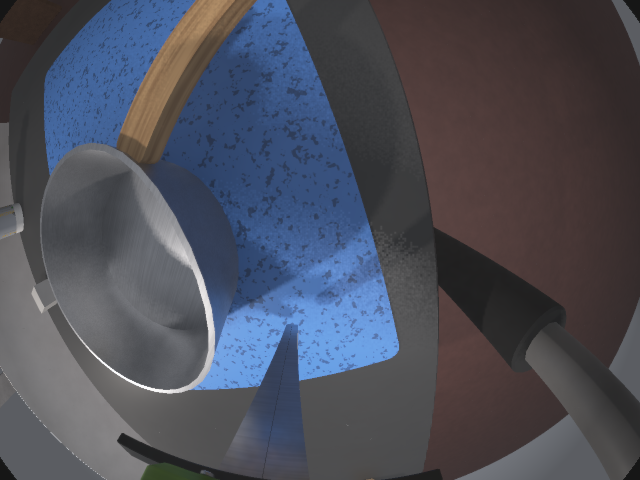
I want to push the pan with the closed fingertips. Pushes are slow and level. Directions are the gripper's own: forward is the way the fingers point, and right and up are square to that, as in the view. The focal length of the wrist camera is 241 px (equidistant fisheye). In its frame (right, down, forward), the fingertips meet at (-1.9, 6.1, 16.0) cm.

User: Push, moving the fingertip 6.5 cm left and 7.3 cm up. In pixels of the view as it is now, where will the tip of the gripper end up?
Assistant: (190, 224)

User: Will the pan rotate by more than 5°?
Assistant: Yes

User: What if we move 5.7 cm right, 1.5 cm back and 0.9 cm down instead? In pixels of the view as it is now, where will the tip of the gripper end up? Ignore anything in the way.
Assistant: (375, 351)

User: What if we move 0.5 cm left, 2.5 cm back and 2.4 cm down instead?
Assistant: (282, 376)

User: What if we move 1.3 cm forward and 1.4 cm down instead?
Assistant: (295, 331)
